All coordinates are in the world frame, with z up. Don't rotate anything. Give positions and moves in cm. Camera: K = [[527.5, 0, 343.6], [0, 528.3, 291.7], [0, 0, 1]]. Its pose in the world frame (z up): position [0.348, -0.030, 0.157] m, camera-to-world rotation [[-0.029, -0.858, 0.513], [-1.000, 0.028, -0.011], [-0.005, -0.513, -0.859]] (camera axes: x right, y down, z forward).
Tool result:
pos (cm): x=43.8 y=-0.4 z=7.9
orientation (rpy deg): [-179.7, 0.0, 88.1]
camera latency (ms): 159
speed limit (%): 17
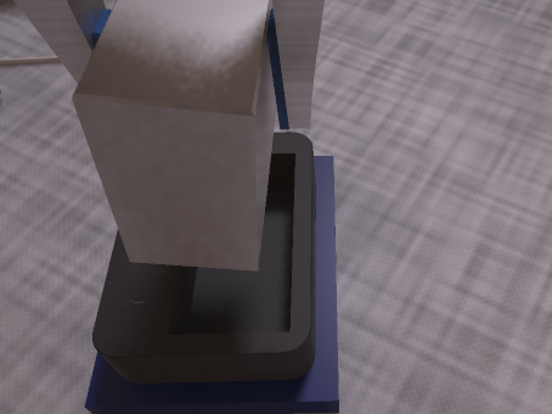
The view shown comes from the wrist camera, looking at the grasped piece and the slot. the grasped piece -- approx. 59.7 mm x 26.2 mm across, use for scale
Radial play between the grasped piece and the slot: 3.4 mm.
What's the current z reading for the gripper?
7.9 cm

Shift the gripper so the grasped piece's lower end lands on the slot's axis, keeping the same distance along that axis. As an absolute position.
x=44.4 y=-0.3 z=7.9

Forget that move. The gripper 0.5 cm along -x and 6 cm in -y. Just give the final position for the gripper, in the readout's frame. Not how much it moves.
x=43.3 y=-6.4 z=7.9

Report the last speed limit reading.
17%
